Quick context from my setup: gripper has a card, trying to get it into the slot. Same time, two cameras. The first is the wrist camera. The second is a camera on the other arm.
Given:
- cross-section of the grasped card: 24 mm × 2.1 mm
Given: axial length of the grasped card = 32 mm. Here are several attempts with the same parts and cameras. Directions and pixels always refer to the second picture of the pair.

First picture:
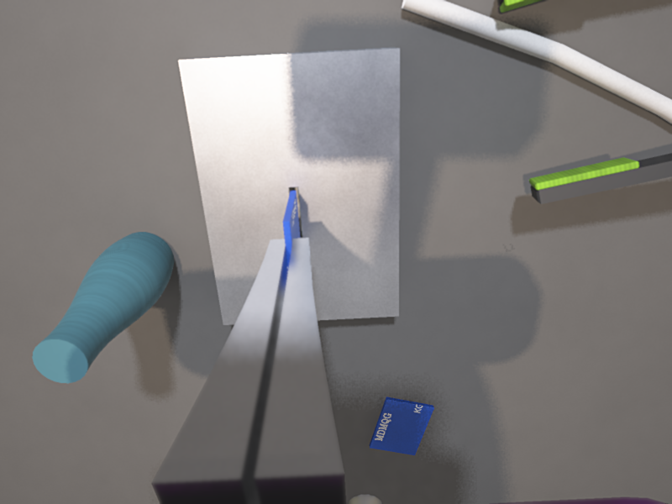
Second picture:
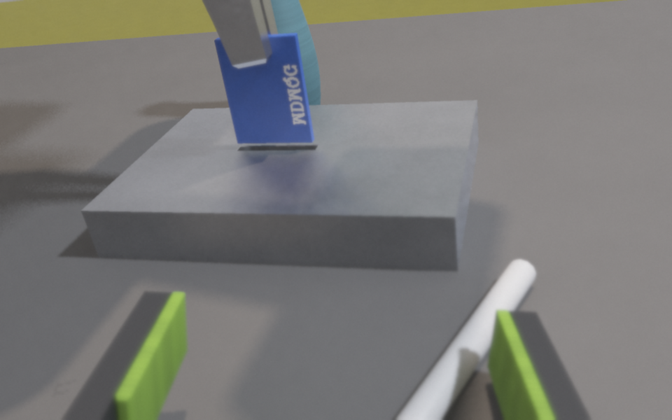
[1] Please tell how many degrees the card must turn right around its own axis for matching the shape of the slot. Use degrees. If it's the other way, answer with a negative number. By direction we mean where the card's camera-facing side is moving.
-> 0

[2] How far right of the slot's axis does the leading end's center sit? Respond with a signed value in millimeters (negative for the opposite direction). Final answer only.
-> 0.0

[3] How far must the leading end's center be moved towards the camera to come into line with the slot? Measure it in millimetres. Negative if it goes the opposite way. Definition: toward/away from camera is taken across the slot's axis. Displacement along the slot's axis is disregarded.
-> 0.0

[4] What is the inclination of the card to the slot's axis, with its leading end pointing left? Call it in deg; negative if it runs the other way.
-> 0
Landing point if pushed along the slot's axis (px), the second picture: (276, 147)

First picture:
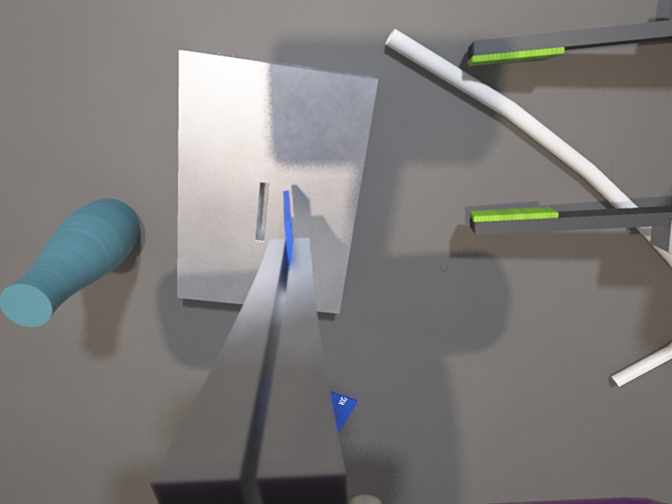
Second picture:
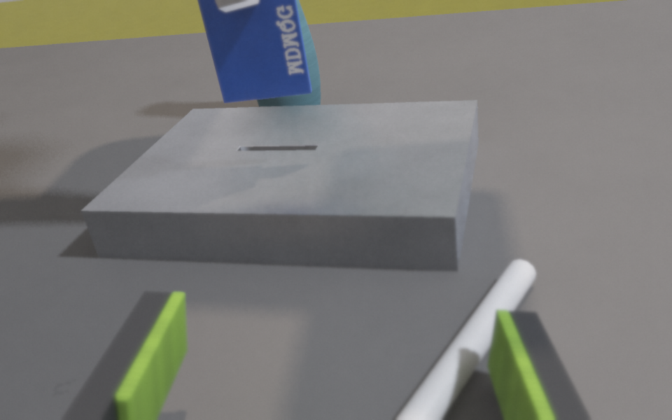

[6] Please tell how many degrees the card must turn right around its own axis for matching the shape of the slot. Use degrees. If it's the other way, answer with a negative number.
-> -11

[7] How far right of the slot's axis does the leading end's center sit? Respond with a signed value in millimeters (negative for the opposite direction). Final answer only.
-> 0.3

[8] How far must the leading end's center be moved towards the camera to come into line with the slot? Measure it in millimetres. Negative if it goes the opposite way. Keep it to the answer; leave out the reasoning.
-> -12.6

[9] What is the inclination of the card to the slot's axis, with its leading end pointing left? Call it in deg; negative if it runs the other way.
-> -1
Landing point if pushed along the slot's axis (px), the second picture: (281, 164)

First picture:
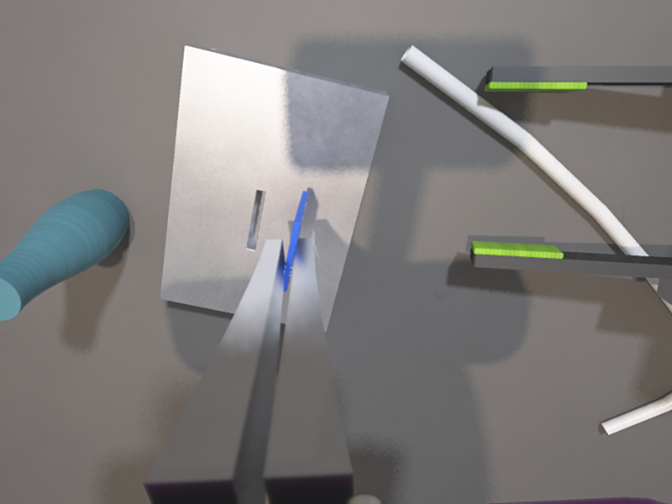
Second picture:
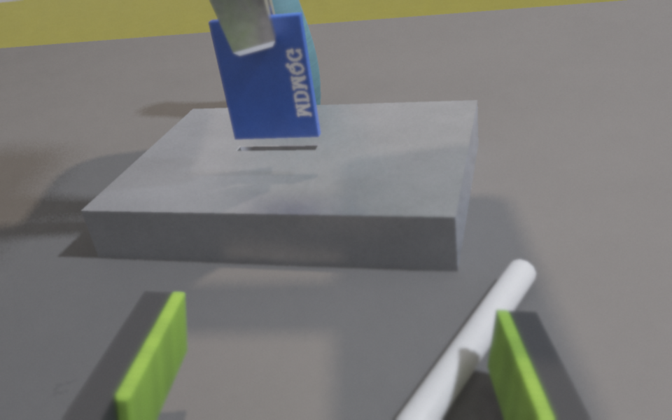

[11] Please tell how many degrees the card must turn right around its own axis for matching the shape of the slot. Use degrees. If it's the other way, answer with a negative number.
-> -1

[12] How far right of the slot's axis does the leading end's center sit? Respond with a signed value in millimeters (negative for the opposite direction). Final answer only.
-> 0.8

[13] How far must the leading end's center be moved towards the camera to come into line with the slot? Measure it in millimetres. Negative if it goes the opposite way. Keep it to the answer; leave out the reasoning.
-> -18.6

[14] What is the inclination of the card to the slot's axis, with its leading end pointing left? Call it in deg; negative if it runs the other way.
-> 0
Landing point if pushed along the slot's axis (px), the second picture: (284, 173)

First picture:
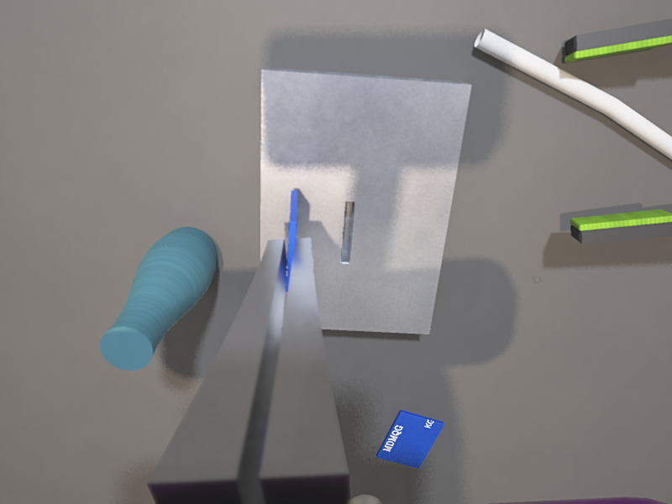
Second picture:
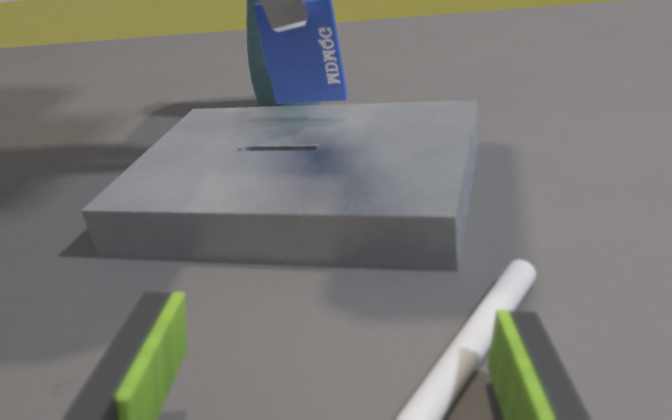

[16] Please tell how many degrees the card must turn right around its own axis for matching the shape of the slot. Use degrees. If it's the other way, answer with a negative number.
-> 2

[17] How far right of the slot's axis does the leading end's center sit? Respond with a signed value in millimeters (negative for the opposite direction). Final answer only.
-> 13.2

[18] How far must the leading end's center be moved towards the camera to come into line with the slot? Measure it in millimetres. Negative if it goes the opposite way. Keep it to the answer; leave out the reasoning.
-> 17.7

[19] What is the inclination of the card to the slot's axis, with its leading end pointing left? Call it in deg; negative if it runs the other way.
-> -2
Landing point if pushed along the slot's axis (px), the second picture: (314, 119)
